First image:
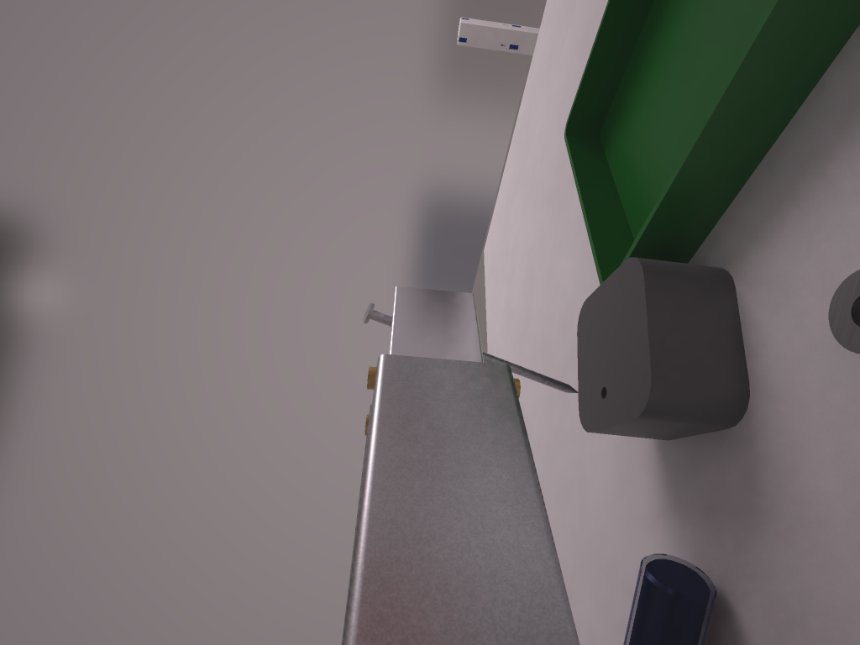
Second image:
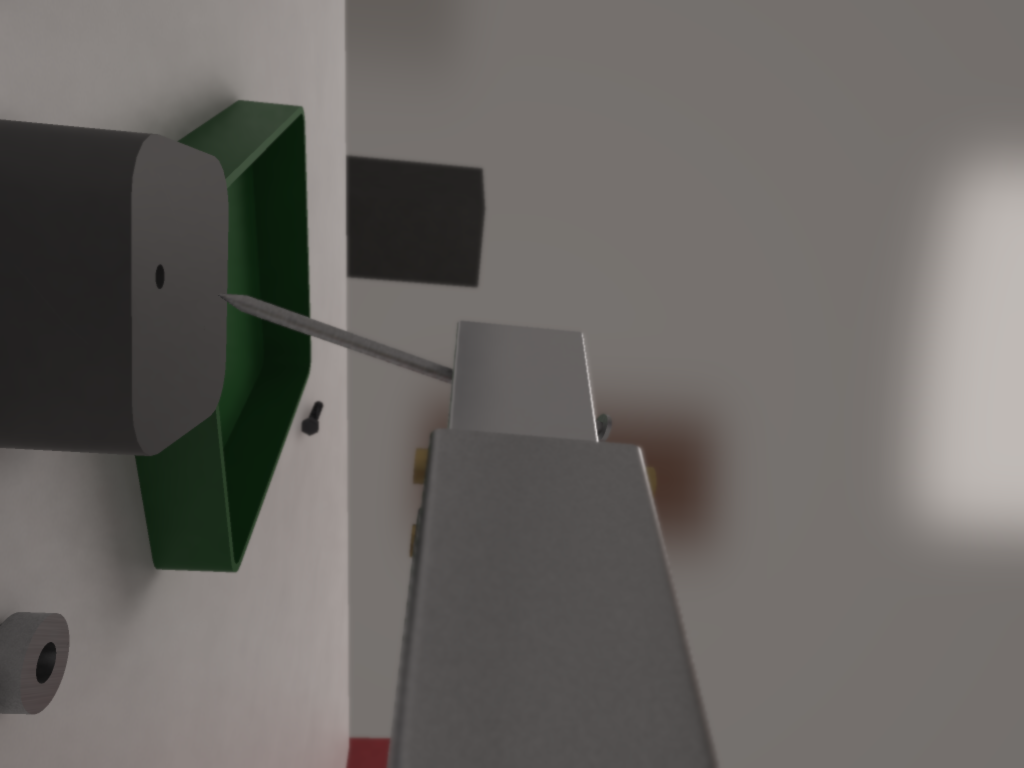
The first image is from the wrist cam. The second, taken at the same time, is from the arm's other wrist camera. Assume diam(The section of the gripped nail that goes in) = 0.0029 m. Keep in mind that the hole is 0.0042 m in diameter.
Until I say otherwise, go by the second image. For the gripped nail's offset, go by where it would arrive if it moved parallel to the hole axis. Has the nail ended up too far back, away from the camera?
No

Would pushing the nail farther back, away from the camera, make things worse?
No

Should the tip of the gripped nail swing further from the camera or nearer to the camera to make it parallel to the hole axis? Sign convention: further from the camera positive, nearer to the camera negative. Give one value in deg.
+10.6

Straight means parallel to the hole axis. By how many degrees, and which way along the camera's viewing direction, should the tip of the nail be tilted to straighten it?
10.6° away from the camera

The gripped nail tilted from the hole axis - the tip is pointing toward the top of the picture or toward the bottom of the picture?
Up

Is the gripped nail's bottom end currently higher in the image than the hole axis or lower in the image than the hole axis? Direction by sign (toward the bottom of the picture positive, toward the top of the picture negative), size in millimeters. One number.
+2

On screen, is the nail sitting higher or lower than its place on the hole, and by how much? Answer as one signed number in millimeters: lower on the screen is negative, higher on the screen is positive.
-2 mm
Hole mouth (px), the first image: (603, 393)
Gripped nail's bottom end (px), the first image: (577, 392)
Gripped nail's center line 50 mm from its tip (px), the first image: (444, 342)
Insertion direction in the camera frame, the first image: [0.99, 0.11, 0.05]
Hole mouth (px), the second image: (160, 276)
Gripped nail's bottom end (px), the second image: (218, 294)
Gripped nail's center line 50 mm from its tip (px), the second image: (487, 389)
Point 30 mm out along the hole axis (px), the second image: (340, 290)
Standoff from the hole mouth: 10 mm
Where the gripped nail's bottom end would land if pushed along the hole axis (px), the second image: (157, 289)
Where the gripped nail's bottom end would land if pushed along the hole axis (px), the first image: (606, 395)

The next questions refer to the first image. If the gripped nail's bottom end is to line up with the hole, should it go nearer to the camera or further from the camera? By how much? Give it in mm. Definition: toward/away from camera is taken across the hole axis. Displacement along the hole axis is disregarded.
Further, 2 mm

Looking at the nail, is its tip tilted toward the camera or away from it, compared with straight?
away

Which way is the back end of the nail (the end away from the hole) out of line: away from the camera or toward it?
Toward it

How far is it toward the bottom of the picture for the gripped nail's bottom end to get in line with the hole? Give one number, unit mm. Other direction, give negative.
-1

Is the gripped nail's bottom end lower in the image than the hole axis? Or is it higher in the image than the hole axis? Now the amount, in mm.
Lower, 1 mm
